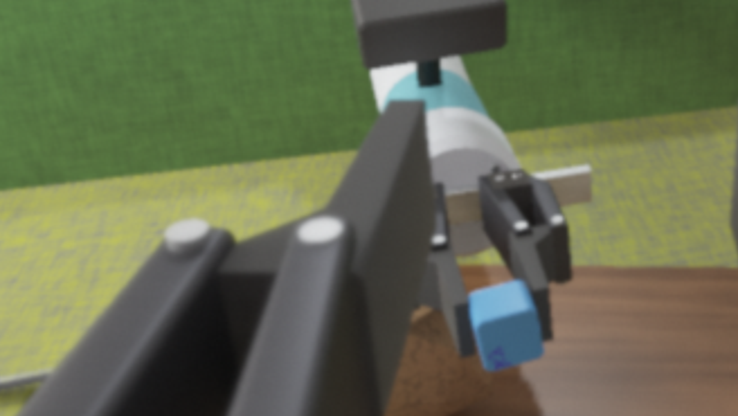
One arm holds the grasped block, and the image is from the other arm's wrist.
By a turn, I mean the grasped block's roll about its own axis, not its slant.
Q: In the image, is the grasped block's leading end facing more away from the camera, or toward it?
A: Toward
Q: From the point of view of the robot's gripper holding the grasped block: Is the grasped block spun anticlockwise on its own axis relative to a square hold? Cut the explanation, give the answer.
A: No
